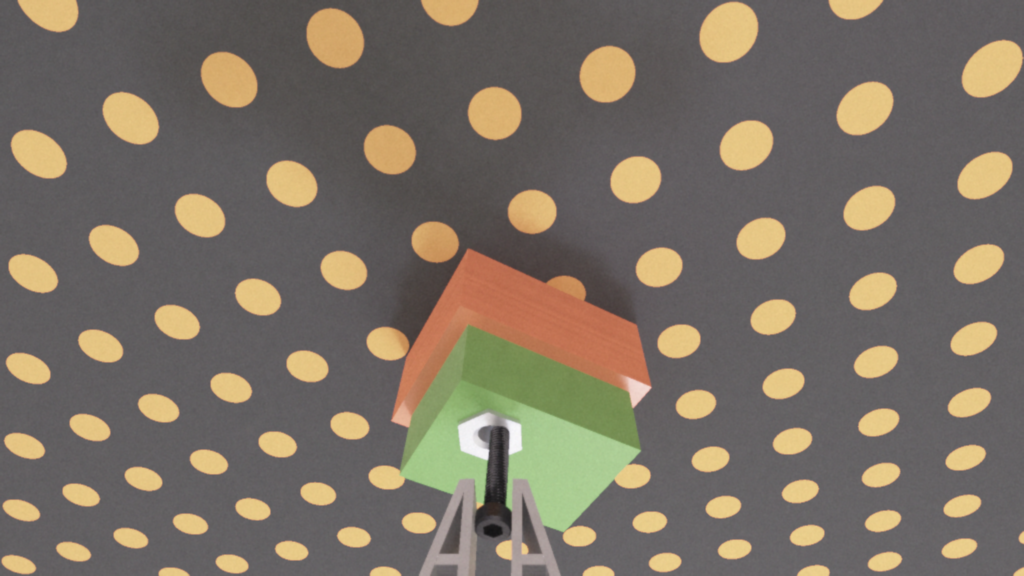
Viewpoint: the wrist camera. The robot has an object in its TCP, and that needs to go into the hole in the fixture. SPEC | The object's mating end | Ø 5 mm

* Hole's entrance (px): (490, 437)
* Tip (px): (500, 432)
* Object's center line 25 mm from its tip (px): (493, 518)
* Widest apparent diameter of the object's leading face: 20 px
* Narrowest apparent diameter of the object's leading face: 15 px
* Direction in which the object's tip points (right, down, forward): [0.02, -0.51, 0.86]

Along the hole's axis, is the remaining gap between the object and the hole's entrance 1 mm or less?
Yes
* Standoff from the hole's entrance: 0.3 mm
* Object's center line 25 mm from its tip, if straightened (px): (496, 523)
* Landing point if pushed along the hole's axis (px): (500, 431)

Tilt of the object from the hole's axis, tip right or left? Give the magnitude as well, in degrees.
Right, 1 degree

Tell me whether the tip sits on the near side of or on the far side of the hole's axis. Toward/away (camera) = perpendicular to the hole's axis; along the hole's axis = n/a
Near side

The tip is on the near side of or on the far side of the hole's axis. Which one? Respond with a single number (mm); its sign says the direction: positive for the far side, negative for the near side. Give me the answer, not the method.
-2.2

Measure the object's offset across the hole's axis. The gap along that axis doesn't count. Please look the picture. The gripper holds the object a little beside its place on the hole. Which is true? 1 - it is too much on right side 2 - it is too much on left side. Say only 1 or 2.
1

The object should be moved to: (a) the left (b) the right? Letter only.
a

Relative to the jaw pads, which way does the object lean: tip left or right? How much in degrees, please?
Right, 1 degree

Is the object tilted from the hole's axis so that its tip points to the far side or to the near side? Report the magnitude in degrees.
Far side, 4 degrees
